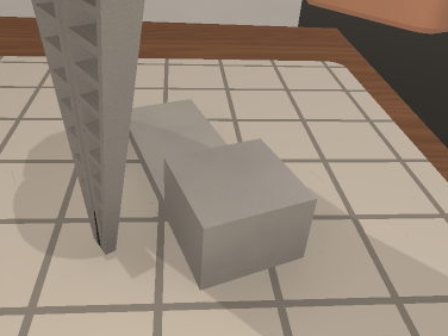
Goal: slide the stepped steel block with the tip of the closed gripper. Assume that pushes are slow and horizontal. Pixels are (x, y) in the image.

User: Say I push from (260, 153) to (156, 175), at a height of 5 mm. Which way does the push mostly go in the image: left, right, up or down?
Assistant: left

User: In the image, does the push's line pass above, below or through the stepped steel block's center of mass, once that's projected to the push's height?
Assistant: Above it

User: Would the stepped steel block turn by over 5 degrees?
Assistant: Yes
